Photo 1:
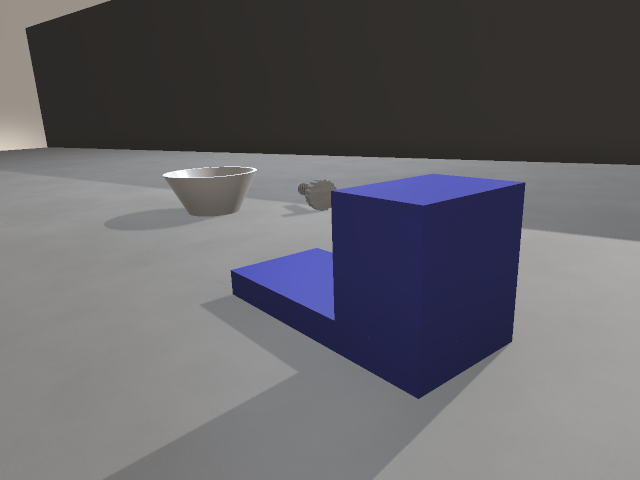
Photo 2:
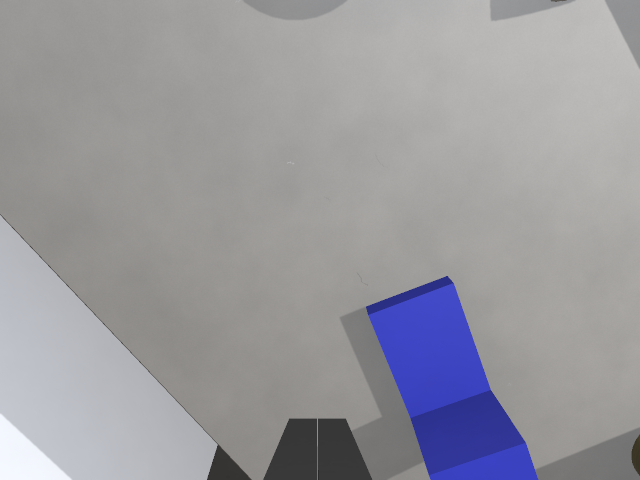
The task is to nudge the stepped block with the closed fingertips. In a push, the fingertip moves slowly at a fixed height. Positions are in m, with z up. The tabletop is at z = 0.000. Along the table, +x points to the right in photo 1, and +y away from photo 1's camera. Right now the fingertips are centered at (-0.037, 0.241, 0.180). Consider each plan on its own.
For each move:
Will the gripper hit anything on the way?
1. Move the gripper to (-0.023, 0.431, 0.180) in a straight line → No
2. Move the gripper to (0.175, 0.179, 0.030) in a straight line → No
